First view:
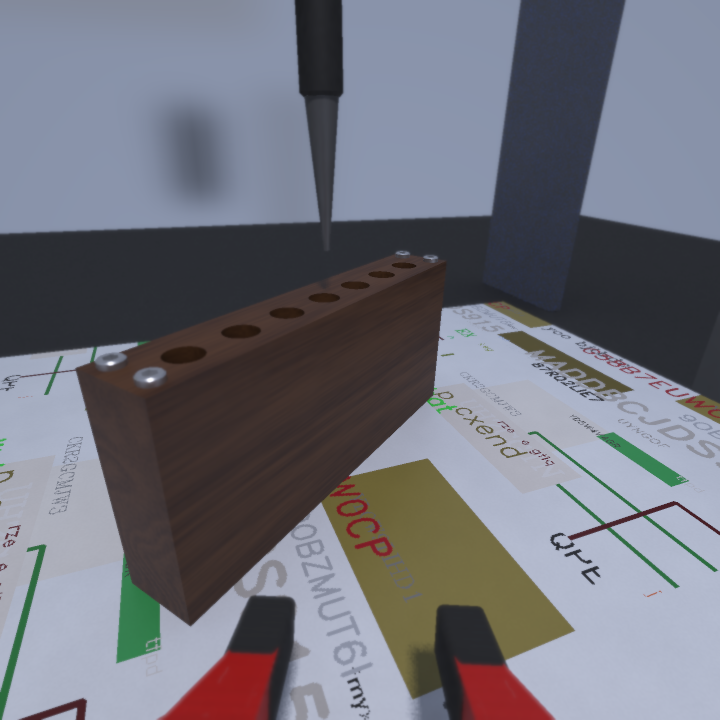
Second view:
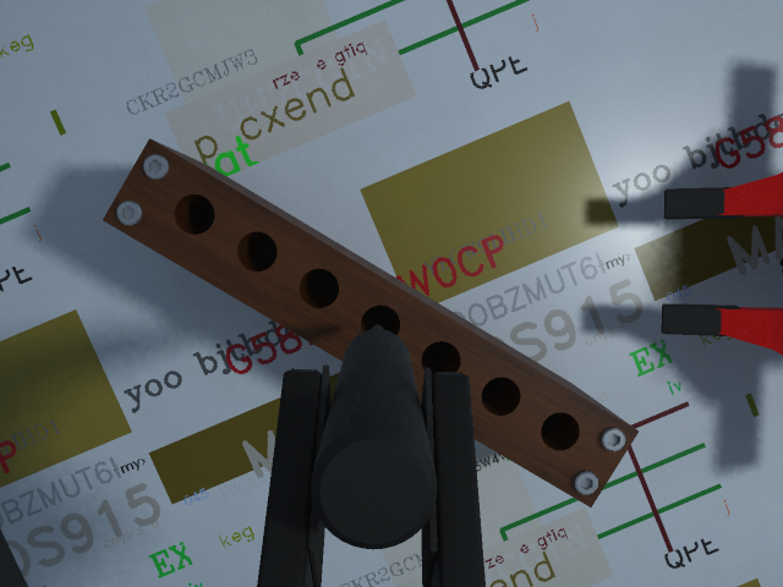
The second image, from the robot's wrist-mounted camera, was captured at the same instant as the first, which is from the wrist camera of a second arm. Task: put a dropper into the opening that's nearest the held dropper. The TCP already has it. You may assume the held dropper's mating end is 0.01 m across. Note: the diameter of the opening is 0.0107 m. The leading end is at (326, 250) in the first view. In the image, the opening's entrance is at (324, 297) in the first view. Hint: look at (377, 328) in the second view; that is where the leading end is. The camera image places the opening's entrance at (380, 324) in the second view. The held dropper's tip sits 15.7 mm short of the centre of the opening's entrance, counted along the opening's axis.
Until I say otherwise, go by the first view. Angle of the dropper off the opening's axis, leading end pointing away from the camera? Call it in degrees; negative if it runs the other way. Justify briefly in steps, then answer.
Leading end at (326, 250)
50 mm back along its center line: (320, 68)
If it were straight, that would be at (324, 68)
The difference has a component of 0.3 px away from the camera
At about 0.48 px/mm, that's 0.3 / 0.48 = 0.6 mm
Its rear end leans asin(0.6 / 50) = 1° that way, so its leading end points toward the camera
Answer: -1
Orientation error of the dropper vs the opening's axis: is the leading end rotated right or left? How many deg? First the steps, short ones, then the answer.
Leading end at (326, 250)
50 mm back along its center line: (320, 68)
If it were straight, that would be at (324, 68)
The difference has a component of 4.2 px left
At about 3.6 px/mm, that's 4.2 / 3.6 = 1.2 mm
Its rear end leans asin(1.2 / 50) = 1° that way, so its leading end points right
Answer: Right, 1°
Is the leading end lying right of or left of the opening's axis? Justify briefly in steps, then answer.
Leading end at (326, 250), opening at (324, 297)
Gap along the axis ≈ 15.7 mm
Pushed straight in, it lands at (327, 297)
Its miss has a component of 2.7 px right
Scale that way ≈ 2.97 px/mm
Offset = 2.7 / 2.97 = 0.9 mm
Answer: Right
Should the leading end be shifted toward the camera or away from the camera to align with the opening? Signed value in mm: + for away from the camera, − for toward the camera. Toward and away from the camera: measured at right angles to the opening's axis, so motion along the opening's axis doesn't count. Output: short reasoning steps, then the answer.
Leading end at (326, 250), opening at (324, 297)
Gap along the axis ≈ 15.7 mm
Pushed straight in, it lands at (327, 297)
Its miss has a component of 0.7 px away from the camera
Scale that way ≈ 0.88 px/mm
Offset = 0.7 / 0.88 = 0.8 mm
Answer: -0.8
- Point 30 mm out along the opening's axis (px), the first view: (323, 203)
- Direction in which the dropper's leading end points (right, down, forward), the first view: [0.00, 0.91, 0.42]
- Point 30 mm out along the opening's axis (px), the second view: (381, 339)
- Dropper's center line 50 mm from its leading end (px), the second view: (376, 367)
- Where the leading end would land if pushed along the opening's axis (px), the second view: (377, 321)
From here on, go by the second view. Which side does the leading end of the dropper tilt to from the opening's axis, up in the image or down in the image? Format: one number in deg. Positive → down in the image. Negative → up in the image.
-1
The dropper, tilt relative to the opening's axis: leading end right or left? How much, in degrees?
Right, 1°
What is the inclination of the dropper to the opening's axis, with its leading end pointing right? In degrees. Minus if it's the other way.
1
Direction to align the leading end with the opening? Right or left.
Right
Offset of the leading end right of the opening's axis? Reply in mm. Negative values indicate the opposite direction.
-0.8
